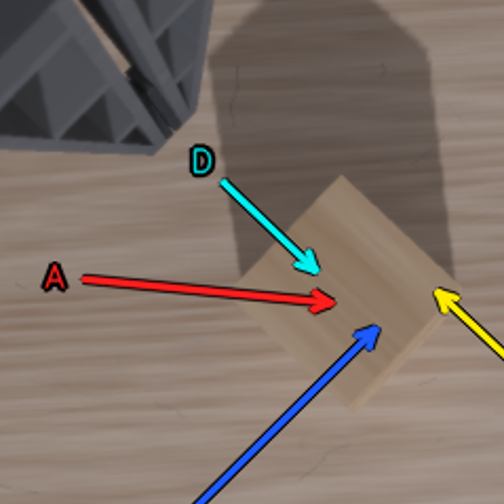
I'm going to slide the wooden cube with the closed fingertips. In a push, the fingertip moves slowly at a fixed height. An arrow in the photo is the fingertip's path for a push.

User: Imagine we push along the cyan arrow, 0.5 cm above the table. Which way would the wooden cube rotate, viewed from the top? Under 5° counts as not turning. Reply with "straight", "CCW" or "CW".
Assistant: straight
